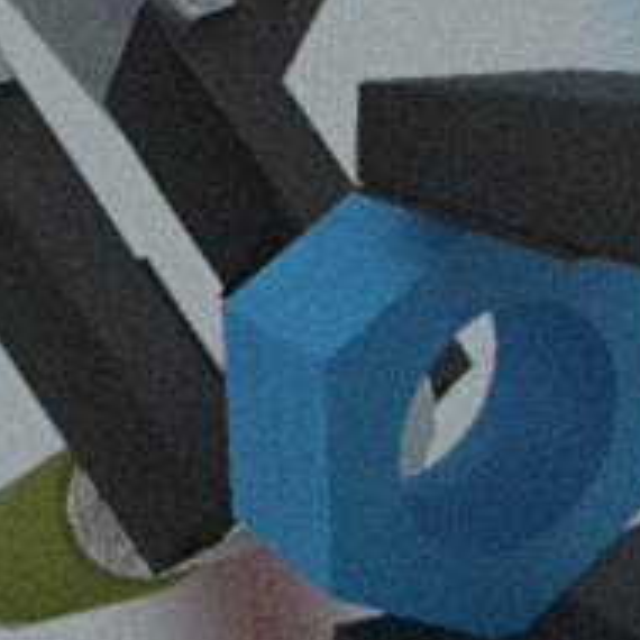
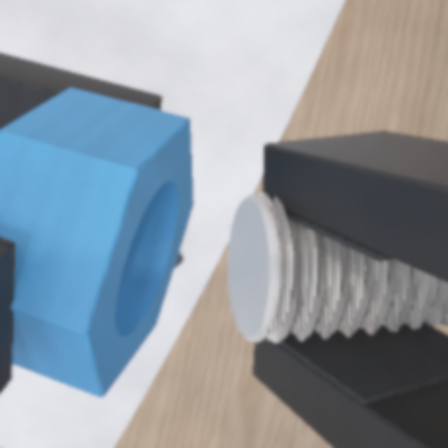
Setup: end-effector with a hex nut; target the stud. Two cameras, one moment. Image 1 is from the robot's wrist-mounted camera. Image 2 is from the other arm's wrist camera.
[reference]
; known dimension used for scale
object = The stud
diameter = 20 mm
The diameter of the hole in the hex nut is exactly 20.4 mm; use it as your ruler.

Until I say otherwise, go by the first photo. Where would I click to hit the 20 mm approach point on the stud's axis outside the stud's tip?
(457, 350)
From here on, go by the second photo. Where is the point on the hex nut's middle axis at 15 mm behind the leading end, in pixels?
(41, 225)
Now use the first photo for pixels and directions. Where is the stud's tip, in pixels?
(348, 405)
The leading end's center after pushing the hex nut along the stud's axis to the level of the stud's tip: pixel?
(330, 405)
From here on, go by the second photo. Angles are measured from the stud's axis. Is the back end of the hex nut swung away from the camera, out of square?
Yes
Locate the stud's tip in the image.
(247, 268)
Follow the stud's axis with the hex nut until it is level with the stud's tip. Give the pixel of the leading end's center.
(250, 257)
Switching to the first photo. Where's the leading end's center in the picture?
(396, 370)
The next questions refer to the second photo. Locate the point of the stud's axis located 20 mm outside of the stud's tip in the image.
(91, 270)
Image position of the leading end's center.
(148, 259)
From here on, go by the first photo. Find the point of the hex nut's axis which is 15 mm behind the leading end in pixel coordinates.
(499, 422)
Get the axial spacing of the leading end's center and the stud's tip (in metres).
0.0131 m
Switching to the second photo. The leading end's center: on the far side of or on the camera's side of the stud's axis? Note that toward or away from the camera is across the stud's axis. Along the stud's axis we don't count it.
camera's side
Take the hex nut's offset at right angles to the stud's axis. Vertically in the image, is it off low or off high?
High
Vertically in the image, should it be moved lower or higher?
Lower
